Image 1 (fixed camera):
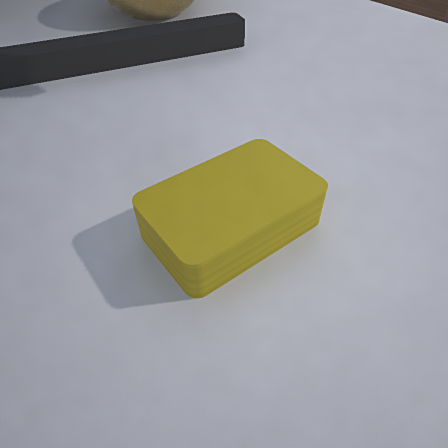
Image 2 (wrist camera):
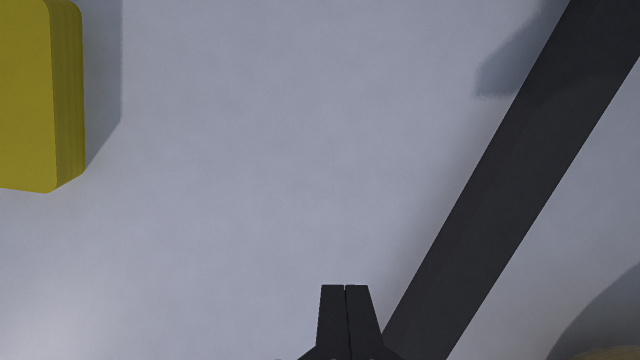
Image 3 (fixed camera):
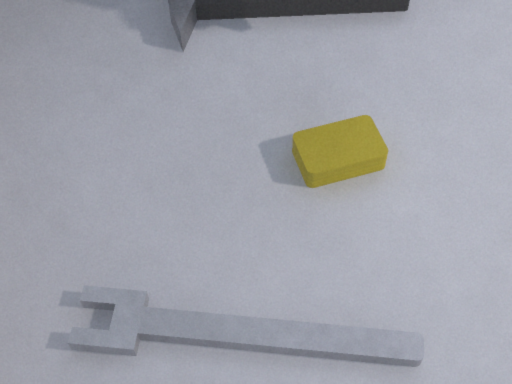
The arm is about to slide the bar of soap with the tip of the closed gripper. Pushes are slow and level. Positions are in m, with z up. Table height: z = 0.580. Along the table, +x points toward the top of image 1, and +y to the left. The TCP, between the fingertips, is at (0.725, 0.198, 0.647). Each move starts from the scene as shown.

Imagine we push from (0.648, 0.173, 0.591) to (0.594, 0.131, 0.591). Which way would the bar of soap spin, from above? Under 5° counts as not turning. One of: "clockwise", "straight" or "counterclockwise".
clockwise

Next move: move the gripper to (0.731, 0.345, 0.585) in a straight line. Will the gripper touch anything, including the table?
Yes.

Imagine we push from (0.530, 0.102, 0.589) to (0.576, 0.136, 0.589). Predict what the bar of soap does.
It slides, and turns counterclockwise by about 15° (seen from above).

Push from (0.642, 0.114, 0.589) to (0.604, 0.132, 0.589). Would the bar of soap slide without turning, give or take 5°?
Yes

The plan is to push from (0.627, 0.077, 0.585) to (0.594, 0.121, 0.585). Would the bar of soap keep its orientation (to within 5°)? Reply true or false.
true
